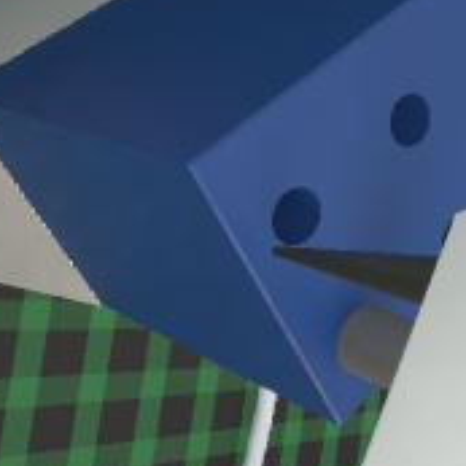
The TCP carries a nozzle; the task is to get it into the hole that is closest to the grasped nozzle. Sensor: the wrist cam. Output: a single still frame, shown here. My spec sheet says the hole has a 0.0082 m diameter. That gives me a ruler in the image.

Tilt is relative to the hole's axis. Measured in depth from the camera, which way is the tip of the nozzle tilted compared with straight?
Away from the camera
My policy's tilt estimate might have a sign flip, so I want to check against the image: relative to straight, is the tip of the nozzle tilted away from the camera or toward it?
The tip is tilted away from the camera.
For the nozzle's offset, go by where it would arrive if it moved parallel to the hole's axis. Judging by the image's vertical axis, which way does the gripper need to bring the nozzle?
Up
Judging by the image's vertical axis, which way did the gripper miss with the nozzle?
Down
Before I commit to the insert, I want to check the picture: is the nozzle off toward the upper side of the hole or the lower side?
It's off toward the lower side in the picture.
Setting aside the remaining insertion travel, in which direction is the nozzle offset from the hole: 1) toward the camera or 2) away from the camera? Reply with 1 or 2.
1
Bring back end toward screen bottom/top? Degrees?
Toward screen bottom, 5°
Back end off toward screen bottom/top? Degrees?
Toward screen top, 5°
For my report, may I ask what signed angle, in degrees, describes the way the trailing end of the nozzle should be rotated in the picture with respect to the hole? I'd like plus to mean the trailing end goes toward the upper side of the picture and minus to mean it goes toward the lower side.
-5°
